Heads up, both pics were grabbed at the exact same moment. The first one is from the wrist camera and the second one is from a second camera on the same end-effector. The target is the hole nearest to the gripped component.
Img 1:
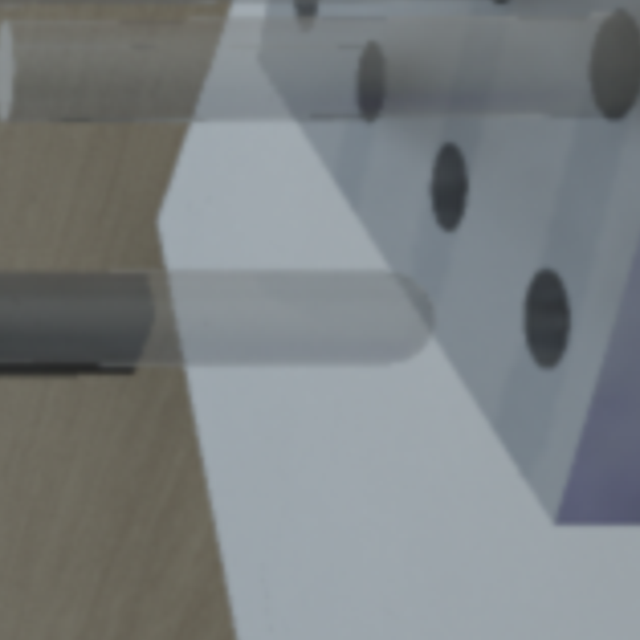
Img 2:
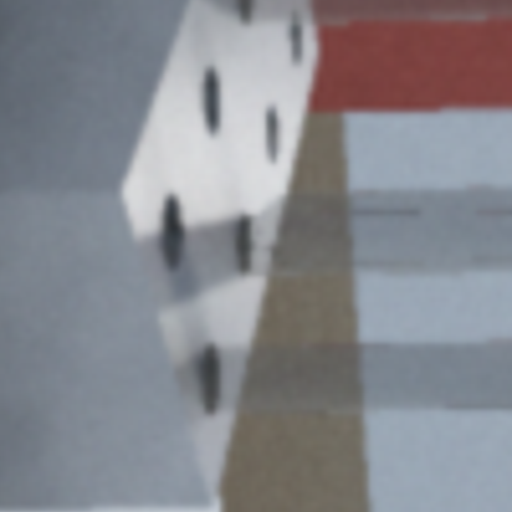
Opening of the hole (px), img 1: (546, 318)
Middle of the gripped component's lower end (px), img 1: (430, 318)
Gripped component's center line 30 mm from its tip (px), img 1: (106, 317)
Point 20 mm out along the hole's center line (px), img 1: (328, 319)
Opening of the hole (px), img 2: (172, 231)
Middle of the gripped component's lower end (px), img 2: (260, 229)
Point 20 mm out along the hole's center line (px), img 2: (339, 228)
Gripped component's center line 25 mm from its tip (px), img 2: (470, 224)
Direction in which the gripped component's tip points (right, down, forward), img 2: [-1.00, 0.02, 0.01]
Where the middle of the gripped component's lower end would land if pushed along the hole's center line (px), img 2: (172, 230)
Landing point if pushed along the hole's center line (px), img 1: (545, 317)

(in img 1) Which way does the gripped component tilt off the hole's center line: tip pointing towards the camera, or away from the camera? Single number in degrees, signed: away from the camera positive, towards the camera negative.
-1
